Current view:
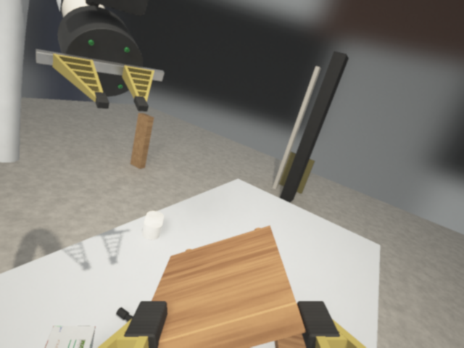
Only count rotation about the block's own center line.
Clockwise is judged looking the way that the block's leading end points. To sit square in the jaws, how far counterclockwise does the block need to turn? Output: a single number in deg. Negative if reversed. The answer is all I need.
-18
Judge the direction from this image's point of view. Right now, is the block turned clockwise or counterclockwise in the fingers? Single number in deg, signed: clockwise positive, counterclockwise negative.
-18
